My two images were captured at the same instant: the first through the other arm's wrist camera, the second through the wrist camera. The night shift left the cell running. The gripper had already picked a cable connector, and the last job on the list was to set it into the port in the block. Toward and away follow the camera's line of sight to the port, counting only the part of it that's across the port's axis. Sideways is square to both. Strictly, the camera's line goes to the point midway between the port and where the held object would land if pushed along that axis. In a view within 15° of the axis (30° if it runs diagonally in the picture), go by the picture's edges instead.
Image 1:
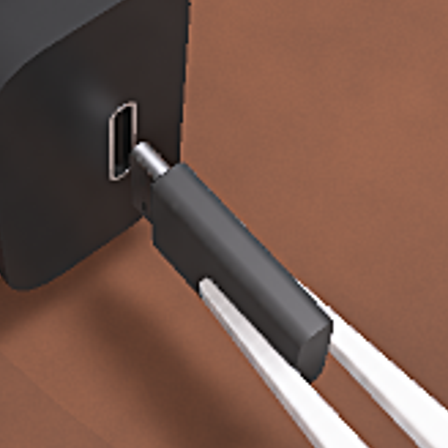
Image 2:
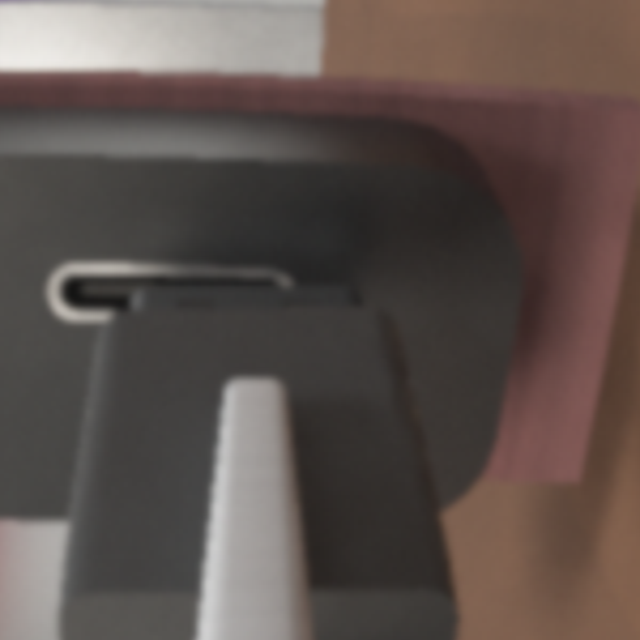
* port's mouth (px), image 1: (122, 142)
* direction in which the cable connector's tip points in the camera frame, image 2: [-0.02, -0.56, 0.83]
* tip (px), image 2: (247, 304)
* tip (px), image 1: (139, 173)
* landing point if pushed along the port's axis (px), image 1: (127, 160)
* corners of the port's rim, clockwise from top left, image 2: (57, 271), (285, 277), (283, 318), (59, 312)
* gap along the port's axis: 4 mm
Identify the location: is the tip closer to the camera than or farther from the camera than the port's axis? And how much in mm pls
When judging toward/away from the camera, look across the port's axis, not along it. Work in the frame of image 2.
1 mm closer
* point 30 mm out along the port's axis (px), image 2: (158, 467)
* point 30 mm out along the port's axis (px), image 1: (230, 258)
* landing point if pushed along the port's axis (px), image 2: (246, 287)
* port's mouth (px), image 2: (171, 294)
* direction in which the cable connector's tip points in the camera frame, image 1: [-0.61, -0.68, 0.40]
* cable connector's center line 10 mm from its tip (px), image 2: (249, 355)
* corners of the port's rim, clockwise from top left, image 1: (112, 115), (132, 102), (131, 167), (113, 179)
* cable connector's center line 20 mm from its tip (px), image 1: (208, 249)
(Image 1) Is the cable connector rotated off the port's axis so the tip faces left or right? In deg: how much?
0°
